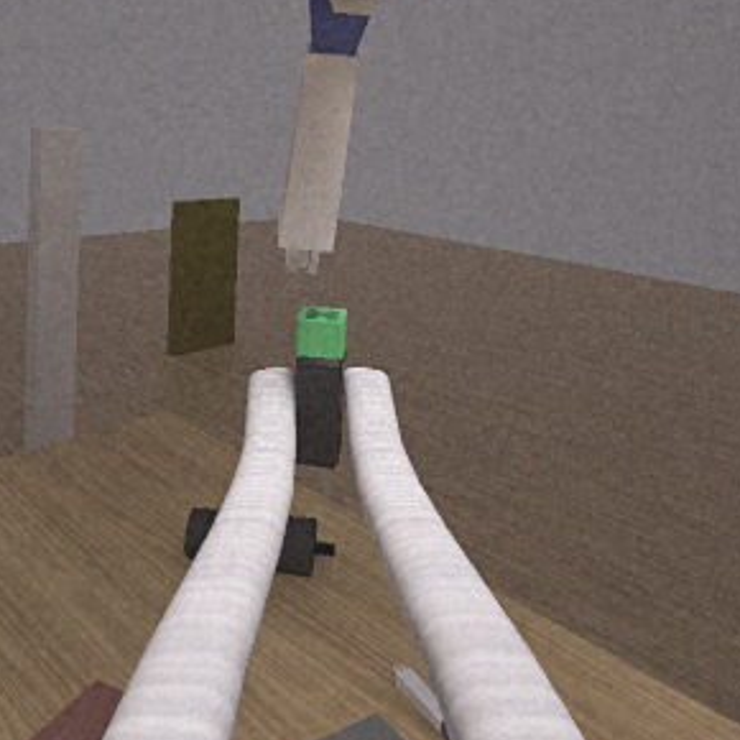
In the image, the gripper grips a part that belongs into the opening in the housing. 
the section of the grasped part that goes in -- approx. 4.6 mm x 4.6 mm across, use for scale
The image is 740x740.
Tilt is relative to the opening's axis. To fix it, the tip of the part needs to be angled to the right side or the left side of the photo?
It needs to be angled to the right side.
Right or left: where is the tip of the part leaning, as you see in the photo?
left
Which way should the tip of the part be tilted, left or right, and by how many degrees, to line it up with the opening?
Right, 6 degrees
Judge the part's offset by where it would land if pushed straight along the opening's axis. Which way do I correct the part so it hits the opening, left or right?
right
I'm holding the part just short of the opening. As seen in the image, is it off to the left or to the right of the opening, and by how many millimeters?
To the left, 3.7 mm
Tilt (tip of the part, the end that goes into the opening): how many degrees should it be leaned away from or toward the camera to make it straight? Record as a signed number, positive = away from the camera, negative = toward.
-19°
